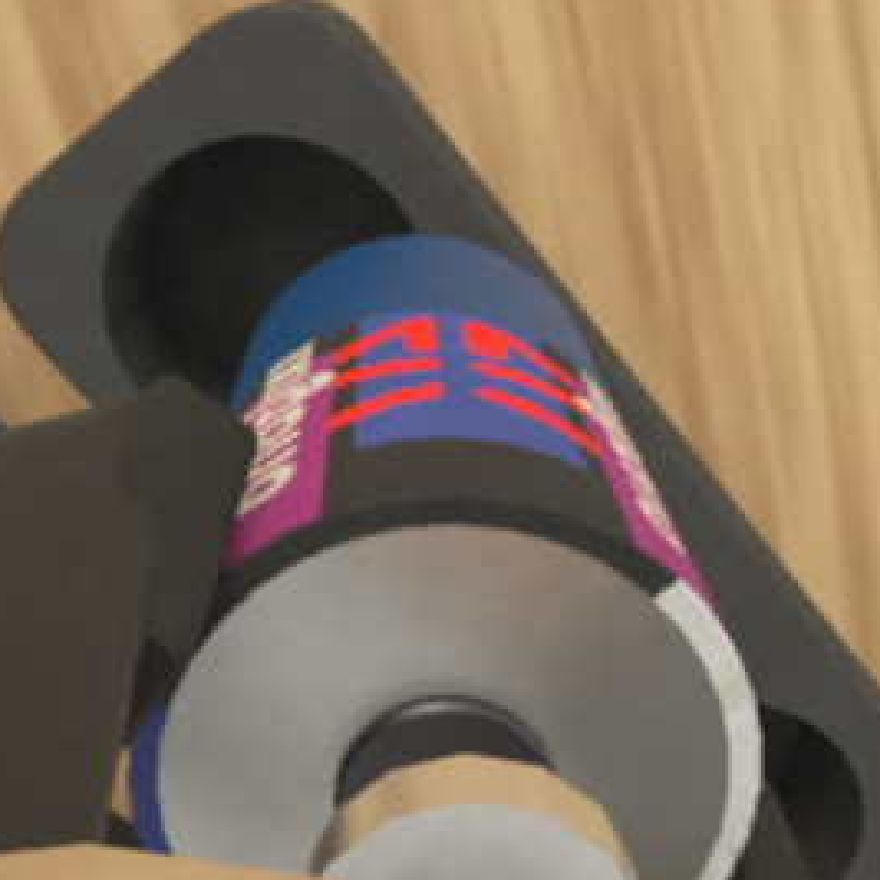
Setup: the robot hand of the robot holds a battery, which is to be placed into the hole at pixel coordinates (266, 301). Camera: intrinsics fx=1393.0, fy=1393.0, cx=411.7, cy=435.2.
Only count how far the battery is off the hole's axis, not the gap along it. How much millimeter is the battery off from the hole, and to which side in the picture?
16 mm to the right
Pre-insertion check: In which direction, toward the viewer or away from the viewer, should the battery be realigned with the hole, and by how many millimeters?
Toward the viewer, 3 mm
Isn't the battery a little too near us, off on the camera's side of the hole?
No
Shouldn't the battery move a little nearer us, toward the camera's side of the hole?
Yes
